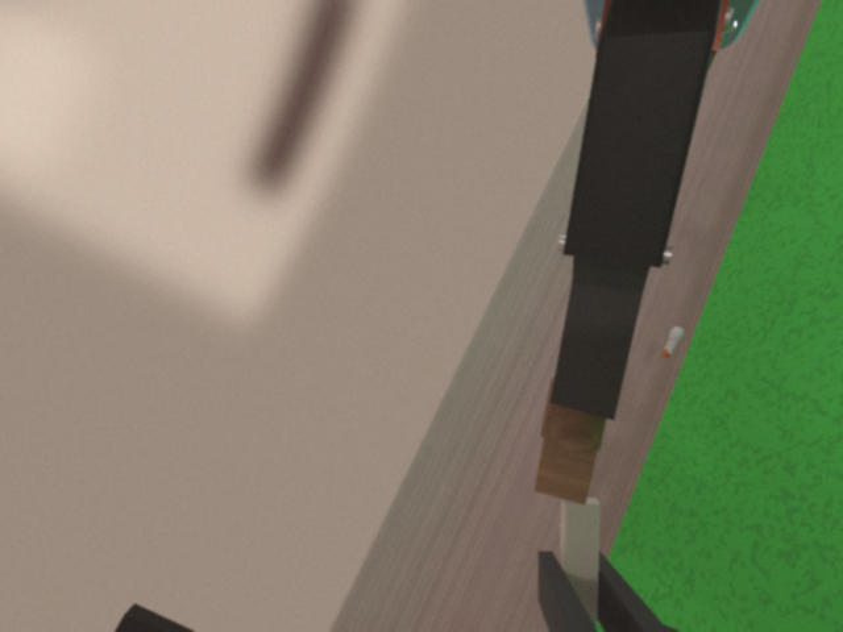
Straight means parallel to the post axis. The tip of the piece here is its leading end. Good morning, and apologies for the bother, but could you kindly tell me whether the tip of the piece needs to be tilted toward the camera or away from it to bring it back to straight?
Toward
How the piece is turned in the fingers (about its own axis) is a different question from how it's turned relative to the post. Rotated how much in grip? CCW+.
+7.8°
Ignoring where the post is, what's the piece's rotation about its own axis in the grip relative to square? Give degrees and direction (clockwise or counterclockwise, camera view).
7.8° counterclockwise
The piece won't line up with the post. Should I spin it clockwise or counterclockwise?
Spin it 17.7° counterclockwise.
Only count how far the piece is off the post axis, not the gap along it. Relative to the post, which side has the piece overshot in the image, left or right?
Left
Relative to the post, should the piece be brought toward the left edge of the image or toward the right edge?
It should be brought toward the right edge.
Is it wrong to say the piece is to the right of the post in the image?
Yes
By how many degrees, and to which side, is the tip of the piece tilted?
9.0° to the left
